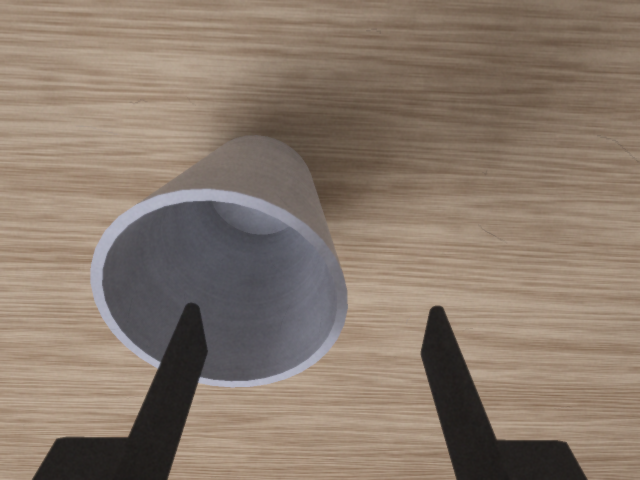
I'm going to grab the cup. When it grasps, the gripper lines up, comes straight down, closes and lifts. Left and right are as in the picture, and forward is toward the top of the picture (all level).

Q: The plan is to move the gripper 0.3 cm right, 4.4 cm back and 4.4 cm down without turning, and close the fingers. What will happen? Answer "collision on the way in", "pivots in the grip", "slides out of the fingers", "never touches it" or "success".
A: collision on the way in

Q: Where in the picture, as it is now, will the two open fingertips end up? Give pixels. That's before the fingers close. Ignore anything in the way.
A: (249, 328) and (397, 330)

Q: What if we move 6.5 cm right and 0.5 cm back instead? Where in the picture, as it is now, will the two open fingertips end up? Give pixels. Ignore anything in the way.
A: (407, 339) and (620, 341)

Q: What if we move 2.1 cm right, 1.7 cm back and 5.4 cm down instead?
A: (285, 270) and (437, 272)

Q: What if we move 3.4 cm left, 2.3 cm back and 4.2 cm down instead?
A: (158, 299) and (317, 300)

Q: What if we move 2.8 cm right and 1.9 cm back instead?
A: (294, 368) and (496, 370)
